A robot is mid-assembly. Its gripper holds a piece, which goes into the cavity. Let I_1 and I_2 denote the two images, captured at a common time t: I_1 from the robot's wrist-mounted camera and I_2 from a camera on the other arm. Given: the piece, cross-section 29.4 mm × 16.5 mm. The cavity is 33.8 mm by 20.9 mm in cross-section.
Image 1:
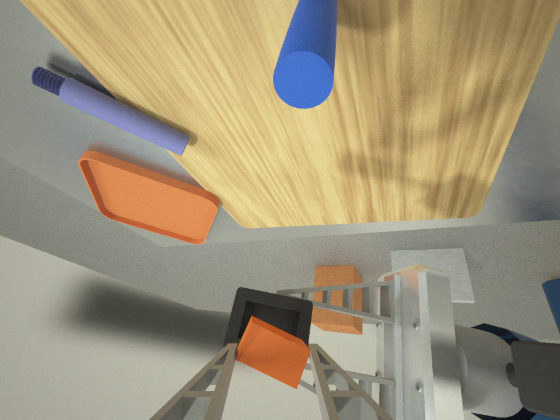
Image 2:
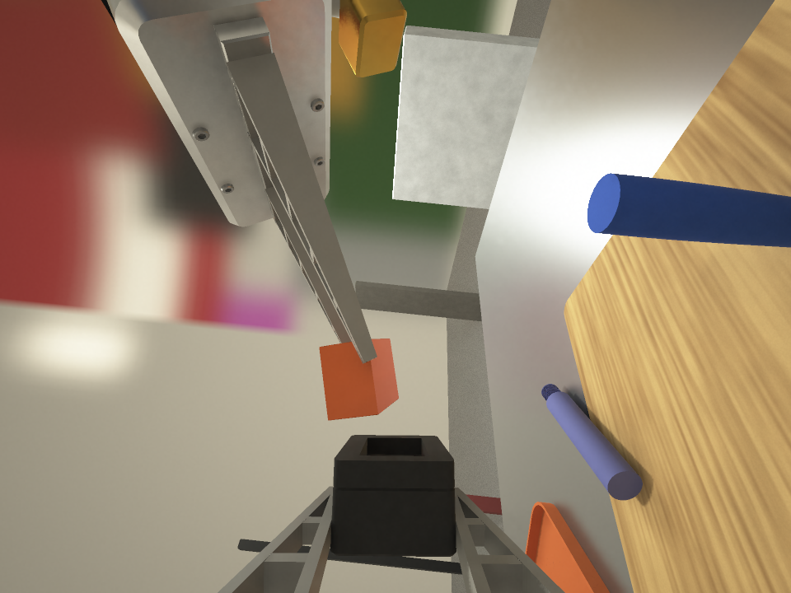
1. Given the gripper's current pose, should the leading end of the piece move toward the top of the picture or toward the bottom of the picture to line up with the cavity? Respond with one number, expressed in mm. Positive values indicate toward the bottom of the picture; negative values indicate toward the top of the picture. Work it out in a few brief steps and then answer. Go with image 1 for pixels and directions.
Leading end at (270, 343), cavity at (269, 324)
Gap along the axis ≈ 12.3 mm
Pushed straight in, it lands at (269, 342)
Its miss has a component of 18.7 px toward the bottom of the picture
Scale that way ≈ 1.92 px/mm
Offset = 18.7 / 1.92 = 9.7 mm
=> -9.7

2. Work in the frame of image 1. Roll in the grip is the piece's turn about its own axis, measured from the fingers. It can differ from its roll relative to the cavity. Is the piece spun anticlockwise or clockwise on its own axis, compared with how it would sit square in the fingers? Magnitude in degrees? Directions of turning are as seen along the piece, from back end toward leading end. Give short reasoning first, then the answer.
Across its leading end, its midline runs from (244, 331) to (295, 355)
Square in the fingers, that would run from (241, 343) to (297, 342)
So it's rolled about 24° clockwise
=> clockwise, 24 degrees

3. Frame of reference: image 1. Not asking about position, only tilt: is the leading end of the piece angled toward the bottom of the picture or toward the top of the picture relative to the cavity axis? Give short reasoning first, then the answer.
Leading end at (270, 343)
20 mm back along its center line: (273, 353)
If it were straight, that would be at (271, 344)
The difference has a component of 8.5 px toward the bottom of the picture
At about 2.5 px/mm, that's 8.5 / 2.5 = 3.4 mm
Its back end leans asin(3.4 / 20) = 10° that way, so its leading end points toward the top of the picture
=> up

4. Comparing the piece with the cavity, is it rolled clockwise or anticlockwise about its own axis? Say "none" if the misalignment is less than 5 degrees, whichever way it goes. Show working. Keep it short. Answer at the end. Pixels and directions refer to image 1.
Across its leading end, its midline runs from (244, 331) to (295, 355)
Matched to the cavity, that would run from (242, 337) to (297, 348)
So it's rolled about 13° clockwise
=> clockwise
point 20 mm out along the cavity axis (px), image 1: (270, 322)
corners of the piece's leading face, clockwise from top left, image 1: (251, 315), (301, 339), (289, 372), (237, 347)
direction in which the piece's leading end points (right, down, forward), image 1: [-0.10, 0.27, 0.96]
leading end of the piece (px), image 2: (367, 408)
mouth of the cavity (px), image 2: (394, 445)
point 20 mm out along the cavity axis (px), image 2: (394, 385)
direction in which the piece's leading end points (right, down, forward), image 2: [0.15, 0.98, -0.14]
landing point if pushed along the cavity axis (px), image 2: (366, 446)
